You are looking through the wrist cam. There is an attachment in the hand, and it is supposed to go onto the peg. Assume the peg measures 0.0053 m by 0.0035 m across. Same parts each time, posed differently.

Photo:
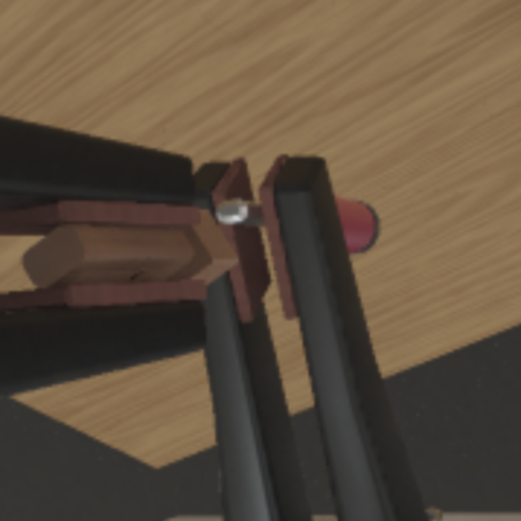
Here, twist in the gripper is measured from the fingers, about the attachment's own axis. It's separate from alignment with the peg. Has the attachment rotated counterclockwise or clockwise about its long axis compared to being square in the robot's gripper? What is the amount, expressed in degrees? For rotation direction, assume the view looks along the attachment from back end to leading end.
counterclockwise, 29°

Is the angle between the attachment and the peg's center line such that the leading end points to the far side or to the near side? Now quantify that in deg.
0°

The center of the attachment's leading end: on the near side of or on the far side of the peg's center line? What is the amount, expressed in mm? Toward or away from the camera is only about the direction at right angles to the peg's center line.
near side, 6 mm

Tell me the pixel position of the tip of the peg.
[230, 210]

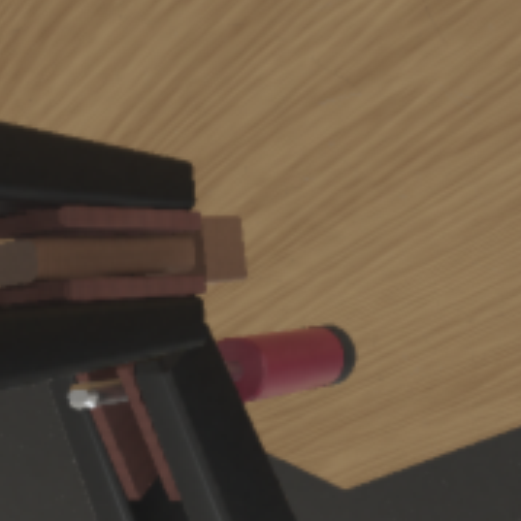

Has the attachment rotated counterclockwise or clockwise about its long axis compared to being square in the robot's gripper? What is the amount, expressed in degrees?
counterclockwise, 1°

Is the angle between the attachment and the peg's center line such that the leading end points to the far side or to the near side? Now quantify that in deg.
far side, 1°

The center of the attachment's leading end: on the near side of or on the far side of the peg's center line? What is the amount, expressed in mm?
near side, 25 mm

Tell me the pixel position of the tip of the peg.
[78, 396]

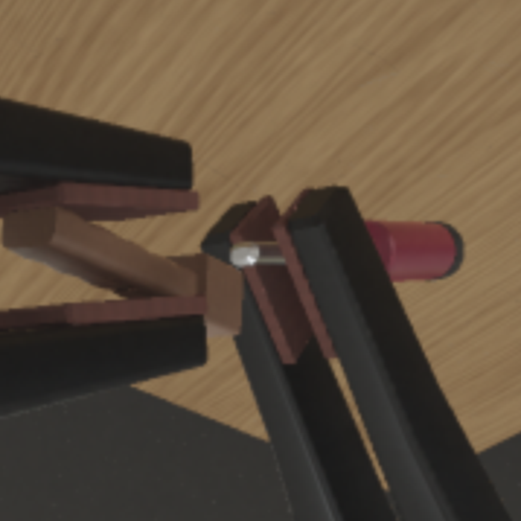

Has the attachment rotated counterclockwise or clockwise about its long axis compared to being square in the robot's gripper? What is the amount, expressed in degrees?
clockwise, 1°

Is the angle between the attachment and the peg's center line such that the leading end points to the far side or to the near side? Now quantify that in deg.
far side, 5°

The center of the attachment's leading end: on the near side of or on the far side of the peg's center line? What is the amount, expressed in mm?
near side, 8 mm

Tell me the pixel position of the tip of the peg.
[241, 253]

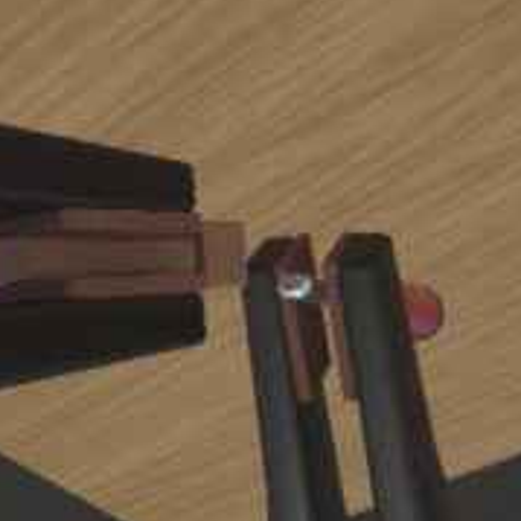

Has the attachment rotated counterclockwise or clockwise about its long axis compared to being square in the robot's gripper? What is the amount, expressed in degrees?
0°

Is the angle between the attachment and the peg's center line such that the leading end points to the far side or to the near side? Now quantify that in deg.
near side, 9°

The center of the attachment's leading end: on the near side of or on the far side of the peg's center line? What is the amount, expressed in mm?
far side, 2 mm

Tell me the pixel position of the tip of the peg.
[292, 284]

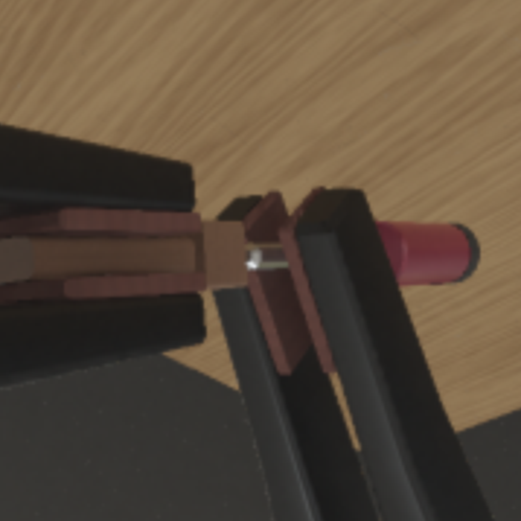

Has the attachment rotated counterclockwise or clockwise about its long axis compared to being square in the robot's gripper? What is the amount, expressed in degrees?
0°

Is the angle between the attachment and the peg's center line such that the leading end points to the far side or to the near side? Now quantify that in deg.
0°

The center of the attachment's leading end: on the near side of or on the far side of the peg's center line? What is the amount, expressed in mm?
0 mm

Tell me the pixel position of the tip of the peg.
[241, 256]

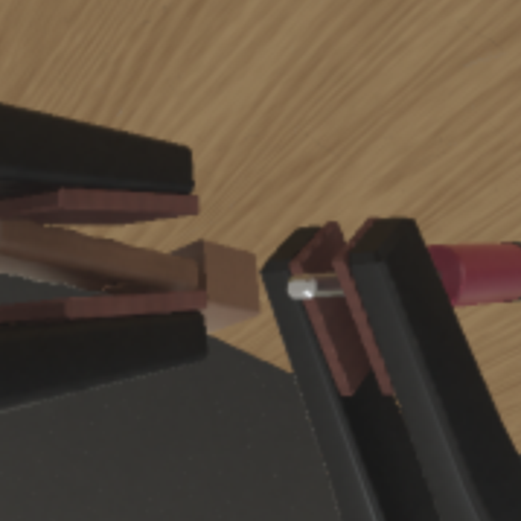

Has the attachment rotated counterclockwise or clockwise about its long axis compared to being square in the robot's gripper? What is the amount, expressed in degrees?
counterclockwise, 11°

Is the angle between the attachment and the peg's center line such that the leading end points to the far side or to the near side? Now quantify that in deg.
near side, 6°

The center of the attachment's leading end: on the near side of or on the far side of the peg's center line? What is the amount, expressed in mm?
near side, 3 mm

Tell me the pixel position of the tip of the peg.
[297, 286]

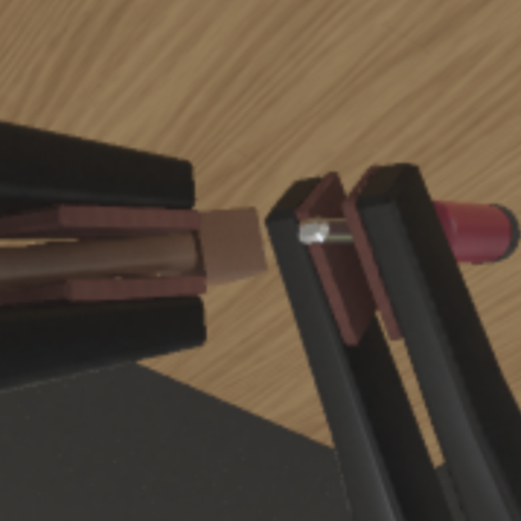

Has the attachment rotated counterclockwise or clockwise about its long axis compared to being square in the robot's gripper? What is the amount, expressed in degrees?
counterclockwise, 6°

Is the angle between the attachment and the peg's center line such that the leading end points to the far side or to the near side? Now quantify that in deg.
near side, 20°

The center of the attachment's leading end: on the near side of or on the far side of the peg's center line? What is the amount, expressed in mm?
near side, 1 mm

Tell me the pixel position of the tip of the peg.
[309, 230]

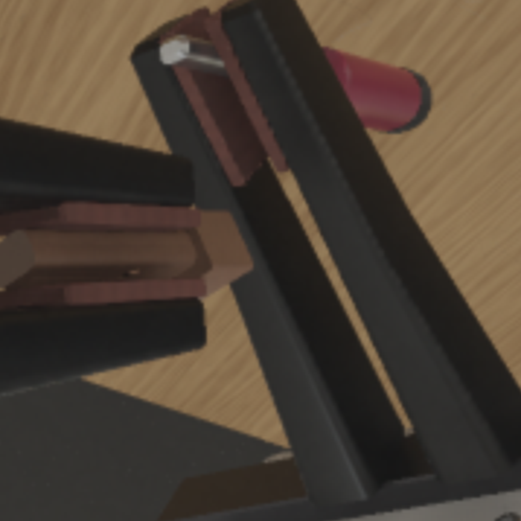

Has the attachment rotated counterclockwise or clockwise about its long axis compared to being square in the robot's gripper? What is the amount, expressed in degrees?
counterclockwise, 22°

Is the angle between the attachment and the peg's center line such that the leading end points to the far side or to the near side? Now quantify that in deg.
0°

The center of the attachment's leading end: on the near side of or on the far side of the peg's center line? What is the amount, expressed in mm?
near side, 11 mm

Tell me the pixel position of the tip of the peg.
[170, 48]
